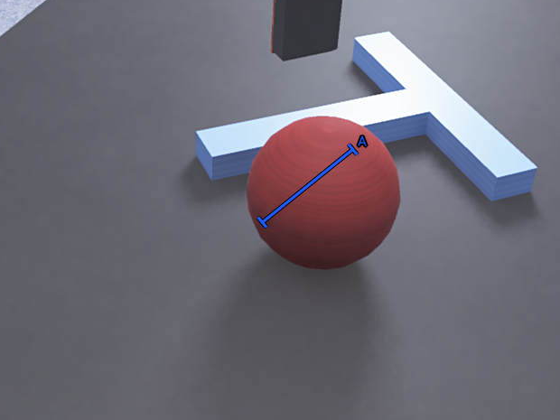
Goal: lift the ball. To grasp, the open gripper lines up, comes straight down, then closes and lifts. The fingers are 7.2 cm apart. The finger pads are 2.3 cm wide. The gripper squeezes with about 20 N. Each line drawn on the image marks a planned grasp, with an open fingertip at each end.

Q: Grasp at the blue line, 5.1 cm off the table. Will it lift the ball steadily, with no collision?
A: No.
